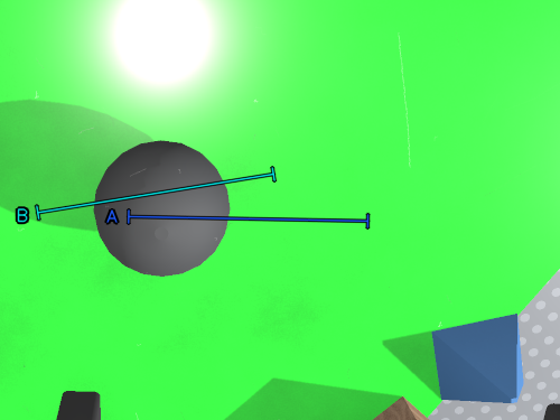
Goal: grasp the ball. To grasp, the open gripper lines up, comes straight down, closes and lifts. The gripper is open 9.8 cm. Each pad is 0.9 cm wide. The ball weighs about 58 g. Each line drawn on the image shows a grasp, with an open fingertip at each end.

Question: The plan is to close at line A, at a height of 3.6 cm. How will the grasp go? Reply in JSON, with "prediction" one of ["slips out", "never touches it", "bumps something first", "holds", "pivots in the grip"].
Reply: {"prediction": "bumps something first"}
